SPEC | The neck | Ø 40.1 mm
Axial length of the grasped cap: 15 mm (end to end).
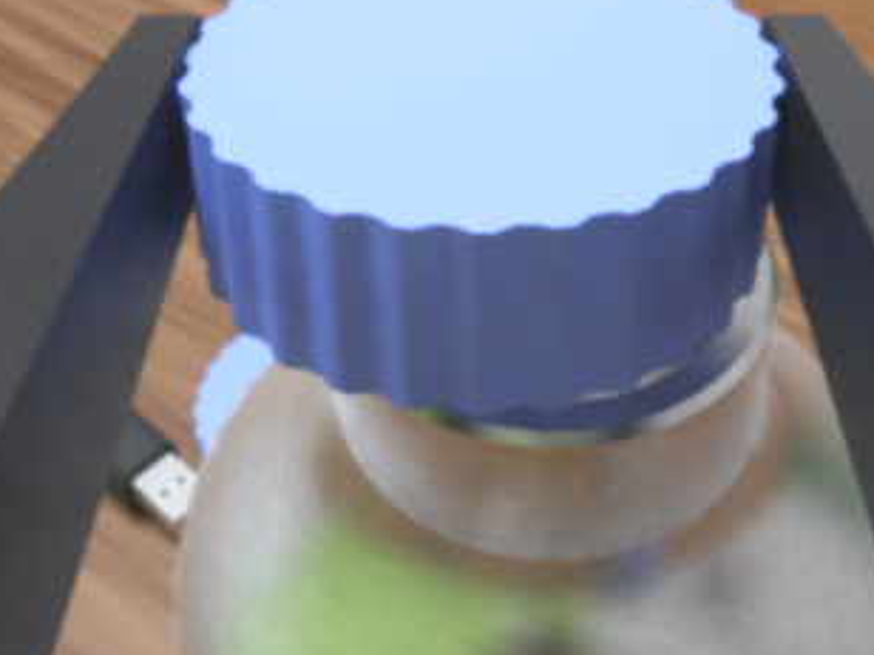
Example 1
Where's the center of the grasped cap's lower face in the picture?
(481, 213)
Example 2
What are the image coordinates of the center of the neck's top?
(548, 253)
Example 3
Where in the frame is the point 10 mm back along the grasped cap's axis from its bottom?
(481, 106)
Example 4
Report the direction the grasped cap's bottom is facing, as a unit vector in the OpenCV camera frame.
[0.00, 0.89, 0.46]
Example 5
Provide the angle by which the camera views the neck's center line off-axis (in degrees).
45.9°
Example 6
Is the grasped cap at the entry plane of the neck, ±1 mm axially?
no
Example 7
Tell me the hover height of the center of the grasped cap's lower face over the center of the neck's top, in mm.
9.9 mm
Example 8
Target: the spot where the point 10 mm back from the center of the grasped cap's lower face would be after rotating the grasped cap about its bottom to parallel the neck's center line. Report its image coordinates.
(478, 115)
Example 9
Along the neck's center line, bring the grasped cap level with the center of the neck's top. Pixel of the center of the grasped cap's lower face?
(484, 300)
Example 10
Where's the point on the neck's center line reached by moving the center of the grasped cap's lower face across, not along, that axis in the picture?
(549, 167)
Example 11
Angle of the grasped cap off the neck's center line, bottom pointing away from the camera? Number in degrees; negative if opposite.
-6.5
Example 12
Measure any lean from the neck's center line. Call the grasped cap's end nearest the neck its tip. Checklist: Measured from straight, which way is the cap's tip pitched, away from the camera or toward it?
The tip is pitched 6.5° toward the camera.
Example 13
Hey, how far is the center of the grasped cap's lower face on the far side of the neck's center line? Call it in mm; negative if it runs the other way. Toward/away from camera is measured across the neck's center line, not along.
-5.6
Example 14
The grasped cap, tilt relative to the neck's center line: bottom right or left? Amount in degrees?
left, 1.2°
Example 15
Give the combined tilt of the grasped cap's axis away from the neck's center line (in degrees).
6.6°
